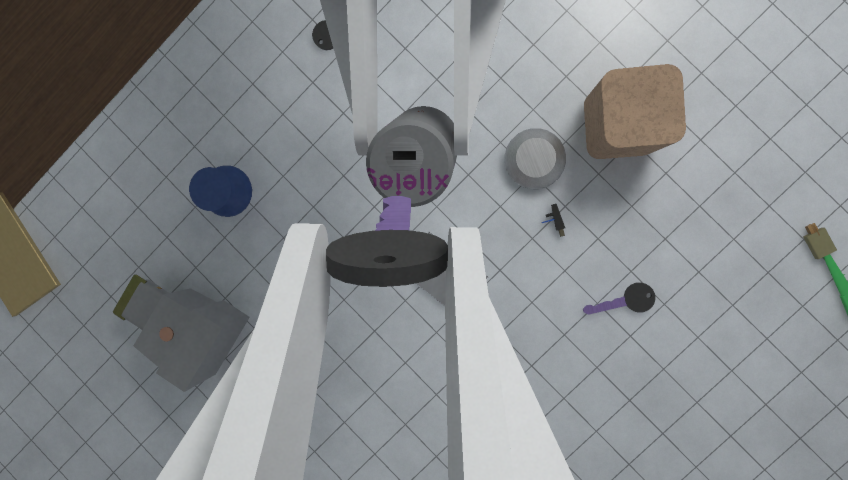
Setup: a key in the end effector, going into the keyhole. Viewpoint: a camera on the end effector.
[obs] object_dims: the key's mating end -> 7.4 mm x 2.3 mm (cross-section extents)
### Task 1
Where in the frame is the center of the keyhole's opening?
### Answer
(404, 155)

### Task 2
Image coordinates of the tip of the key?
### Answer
(396, 200)

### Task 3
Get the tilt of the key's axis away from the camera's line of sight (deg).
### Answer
14

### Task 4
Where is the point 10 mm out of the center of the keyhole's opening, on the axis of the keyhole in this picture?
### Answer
(400, 160)

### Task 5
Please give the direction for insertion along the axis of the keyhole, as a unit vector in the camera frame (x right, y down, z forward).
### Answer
[0.10, -0.30, 0.95]

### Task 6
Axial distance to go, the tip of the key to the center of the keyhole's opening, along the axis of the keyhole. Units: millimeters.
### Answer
Can't tell exactly when looking along the axis: probably 49 to 71 mm. A side view would settle it.

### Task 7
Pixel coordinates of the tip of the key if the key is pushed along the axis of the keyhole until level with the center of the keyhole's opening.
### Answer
(420, 160)

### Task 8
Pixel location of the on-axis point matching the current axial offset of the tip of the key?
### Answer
(375, 193)

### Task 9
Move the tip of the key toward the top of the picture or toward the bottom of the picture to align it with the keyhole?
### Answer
up

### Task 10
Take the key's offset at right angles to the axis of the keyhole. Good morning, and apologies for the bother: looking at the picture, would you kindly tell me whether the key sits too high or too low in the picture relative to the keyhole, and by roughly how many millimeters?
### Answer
Too low, by 1.7 mm

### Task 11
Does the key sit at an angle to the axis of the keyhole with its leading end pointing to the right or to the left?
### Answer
left

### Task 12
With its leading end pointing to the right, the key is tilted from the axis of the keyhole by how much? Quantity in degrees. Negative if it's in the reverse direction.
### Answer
-6

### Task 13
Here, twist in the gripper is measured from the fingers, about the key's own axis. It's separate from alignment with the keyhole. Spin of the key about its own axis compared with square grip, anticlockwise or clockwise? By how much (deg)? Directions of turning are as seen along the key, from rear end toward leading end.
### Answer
2° anticlockwise

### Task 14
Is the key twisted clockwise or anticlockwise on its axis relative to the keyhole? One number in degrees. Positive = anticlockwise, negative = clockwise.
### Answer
0
